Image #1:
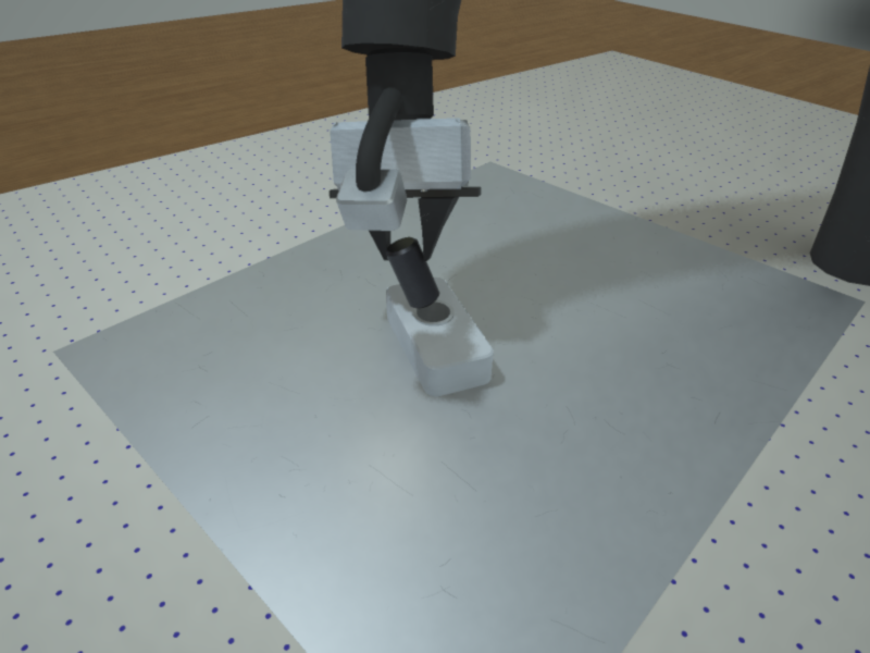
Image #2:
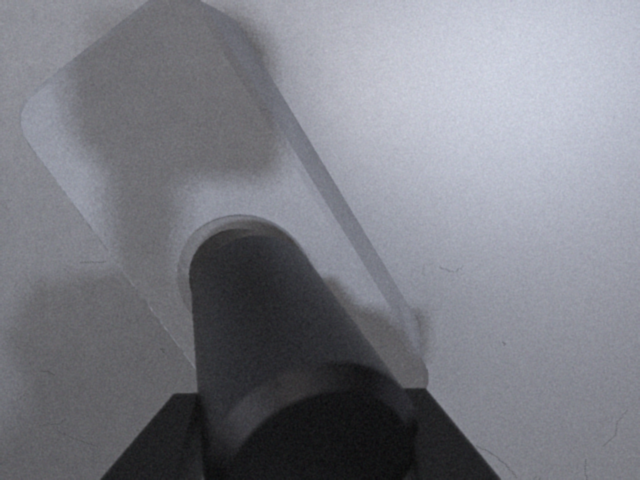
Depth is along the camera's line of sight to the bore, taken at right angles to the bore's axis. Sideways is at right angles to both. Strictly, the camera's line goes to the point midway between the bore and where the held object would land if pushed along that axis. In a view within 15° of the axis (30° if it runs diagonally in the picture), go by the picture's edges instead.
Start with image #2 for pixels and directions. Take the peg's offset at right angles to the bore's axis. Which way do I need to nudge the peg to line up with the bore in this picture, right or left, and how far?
Left, 2.8 mm
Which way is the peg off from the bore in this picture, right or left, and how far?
Right, 2.8 mm
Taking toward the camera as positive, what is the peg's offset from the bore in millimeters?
5.8 mm
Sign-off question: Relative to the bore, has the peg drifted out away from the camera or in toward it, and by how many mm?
In toward the camera, 5.8 mm
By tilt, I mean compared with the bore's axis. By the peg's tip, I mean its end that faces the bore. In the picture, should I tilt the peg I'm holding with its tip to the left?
No
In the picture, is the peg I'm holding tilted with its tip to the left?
Yes
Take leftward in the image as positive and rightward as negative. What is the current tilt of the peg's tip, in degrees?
19°
